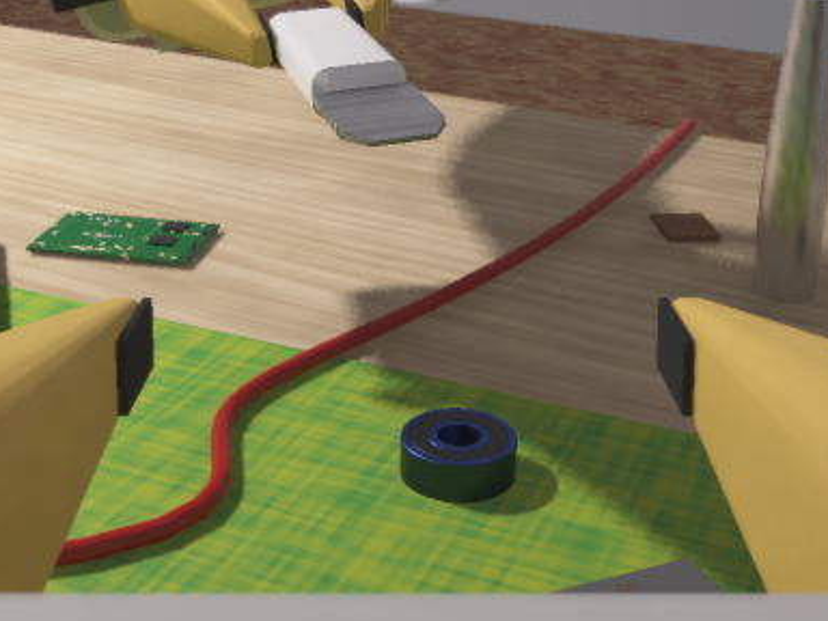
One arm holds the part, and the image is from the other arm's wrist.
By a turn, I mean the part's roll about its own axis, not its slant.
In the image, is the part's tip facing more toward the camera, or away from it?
toward

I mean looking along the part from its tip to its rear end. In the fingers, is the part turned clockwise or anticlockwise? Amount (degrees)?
8° clockwise

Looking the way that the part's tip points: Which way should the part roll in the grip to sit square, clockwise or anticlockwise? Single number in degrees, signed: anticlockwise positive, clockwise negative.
-8
